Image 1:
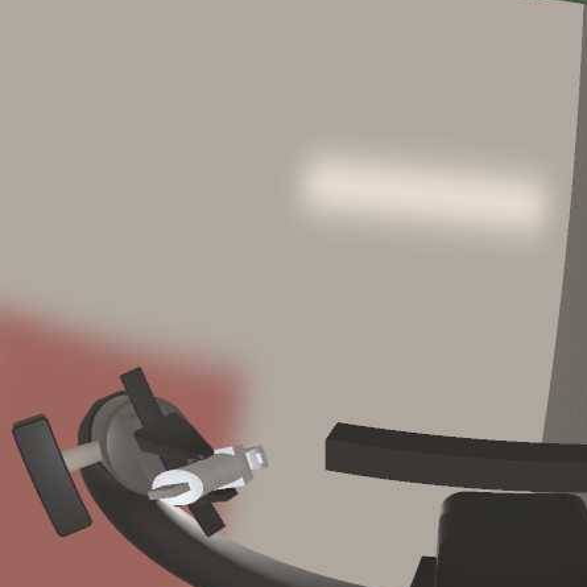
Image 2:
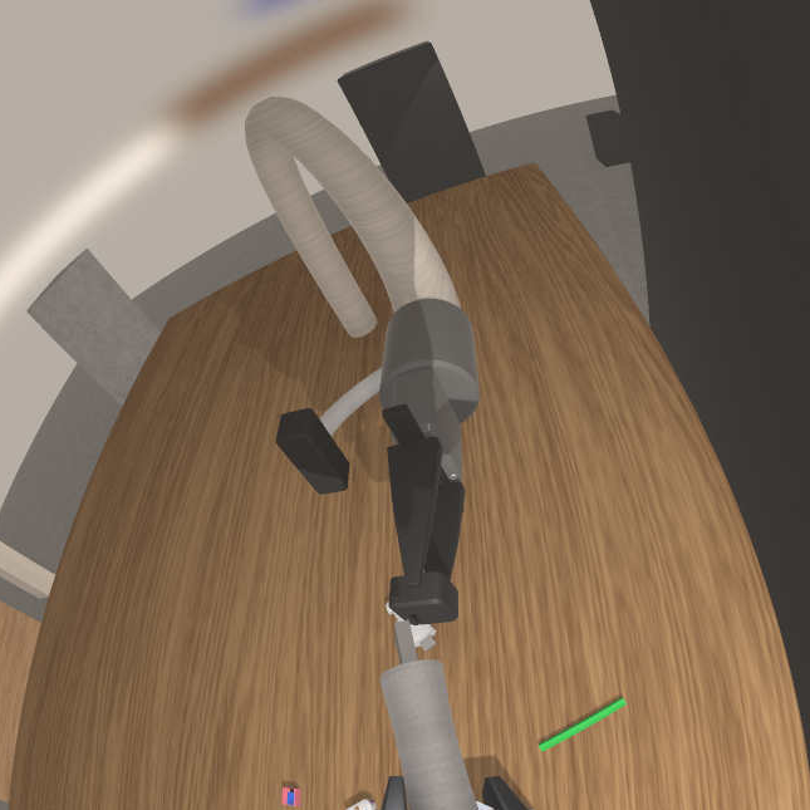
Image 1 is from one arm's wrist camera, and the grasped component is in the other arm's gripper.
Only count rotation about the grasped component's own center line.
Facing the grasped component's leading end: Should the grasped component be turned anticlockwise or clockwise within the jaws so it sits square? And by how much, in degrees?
4.1° anticlockwise
